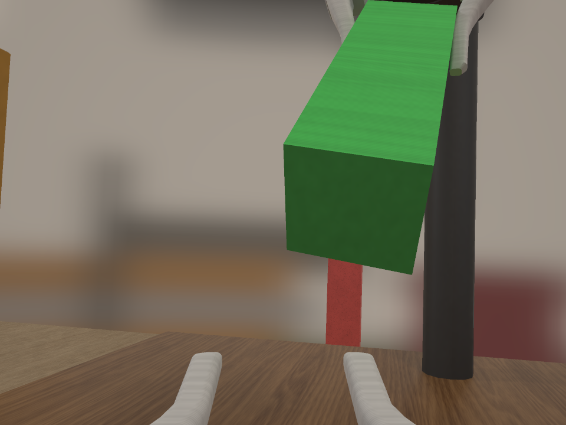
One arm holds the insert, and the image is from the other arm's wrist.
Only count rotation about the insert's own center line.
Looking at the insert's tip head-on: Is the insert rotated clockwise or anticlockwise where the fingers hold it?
Clockwise
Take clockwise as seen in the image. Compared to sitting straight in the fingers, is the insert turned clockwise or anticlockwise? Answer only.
Clockwise
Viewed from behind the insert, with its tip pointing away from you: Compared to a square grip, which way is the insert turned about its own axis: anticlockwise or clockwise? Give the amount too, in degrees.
Anticlockwise, 12°
